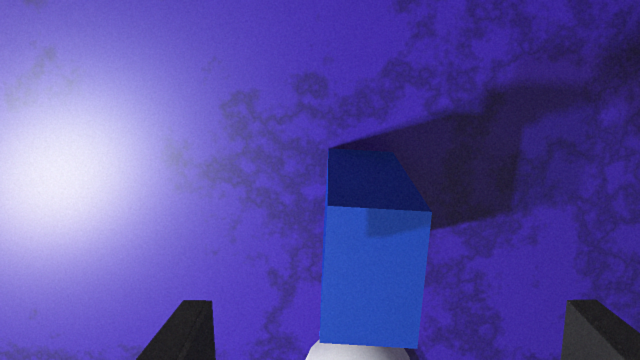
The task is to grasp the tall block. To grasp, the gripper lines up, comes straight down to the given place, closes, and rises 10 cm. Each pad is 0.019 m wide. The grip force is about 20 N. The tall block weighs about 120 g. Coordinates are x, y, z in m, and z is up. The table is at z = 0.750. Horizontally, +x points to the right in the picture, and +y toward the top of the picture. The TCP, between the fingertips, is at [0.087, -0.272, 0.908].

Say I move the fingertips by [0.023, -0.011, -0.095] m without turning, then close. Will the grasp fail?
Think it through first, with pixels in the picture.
Open fingertips: [335, 233] and [508, 233]
Their height above the table: 0.063 m
Way in: a finger hits the tall block at [334, 300].
Answer: Yes.
